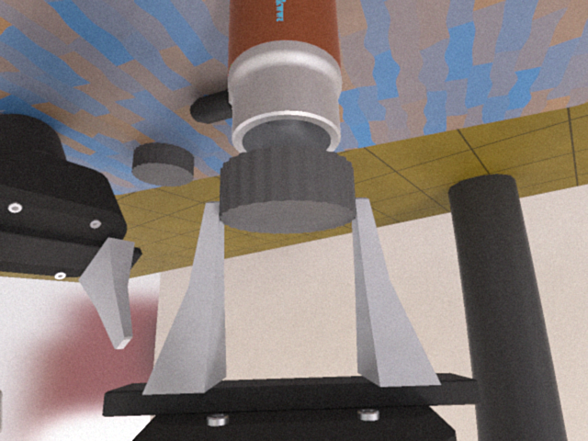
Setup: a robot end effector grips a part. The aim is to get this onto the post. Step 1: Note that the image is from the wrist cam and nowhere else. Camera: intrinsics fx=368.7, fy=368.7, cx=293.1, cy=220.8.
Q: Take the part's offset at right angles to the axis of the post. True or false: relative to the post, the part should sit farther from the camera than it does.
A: True

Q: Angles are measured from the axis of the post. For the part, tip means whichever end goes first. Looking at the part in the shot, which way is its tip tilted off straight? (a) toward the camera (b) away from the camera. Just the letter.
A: a

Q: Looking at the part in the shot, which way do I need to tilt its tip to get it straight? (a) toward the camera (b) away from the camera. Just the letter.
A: b

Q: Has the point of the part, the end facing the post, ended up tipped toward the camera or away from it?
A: Toward the camera
